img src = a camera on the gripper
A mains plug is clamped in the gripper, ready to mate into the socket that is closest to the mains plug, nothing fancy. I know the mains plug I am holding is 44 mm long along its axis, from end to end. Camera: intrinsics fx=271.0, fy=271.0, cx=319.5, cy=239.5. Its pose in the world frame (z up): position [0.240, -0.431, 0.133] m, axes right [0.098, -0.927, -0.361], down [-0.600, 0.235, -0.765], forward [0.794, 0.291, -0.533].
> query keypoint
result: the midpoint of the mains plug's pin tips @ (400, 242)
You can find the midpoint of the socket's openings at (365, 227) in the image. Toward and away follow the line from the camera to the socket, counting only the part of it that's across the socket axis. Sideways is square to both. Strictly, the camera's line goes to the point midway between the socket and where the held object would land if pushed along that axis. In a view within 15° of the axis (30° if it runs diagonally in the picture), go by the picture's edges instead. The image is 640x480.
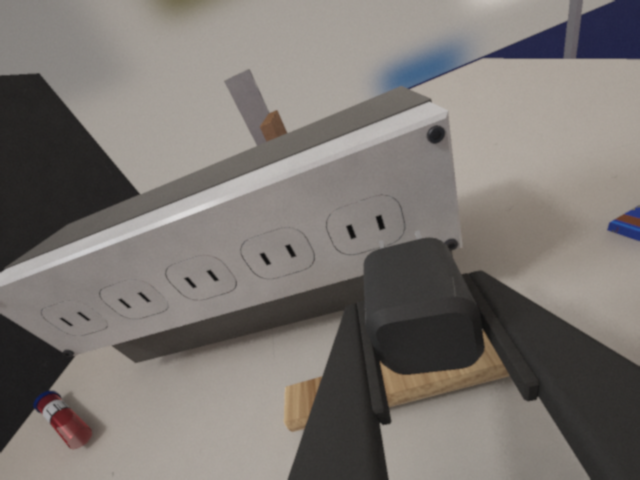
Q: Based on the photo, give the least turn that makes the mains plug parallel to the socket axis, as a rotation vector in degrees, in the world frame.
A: [0, -5, 5]

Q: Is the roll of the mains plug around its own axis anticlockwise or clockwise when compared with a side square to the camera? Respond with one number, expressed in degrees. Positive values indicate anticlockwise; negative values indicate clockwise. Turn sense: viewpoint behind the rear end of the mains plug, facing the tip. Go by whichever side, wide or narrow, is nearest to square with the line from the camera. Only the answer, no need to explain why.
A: 2

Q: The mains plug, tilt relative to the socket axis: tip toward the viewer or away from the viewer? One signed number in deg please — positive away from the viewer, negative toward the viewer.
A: 5

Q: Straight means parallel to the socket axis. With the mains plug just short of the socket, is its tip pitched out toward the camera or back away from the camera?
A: Back away from the camera

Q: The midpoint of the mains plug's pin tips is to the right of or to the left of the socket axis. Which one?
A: right

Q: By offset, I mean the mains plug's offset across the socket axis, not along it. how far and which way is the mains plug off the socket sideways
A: 10.7 mm right

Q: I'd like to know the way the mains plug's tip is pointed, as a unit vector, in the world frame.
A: [1.00, 0.01, -0.08]

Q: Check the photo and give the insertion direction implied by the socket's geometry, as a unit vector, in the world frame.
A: [0.99, 0.10, 0.00]

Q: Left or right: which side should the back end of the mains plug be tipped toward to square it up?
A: Right

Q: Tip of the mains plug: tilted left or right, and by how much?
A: Right by 5°
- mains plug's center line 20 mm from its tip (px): (409, 278)
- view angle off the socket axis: 33°
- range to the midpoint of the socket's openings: 11.6 cm
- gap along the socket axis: 16.6 mm
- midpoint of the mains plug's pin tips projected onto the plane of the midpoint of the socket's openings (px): (390, 218)
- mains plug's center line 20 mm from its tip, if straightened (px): (416, 280)
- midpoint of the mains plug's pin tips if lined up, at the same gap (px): (371, 251)
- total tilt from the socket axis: 7°
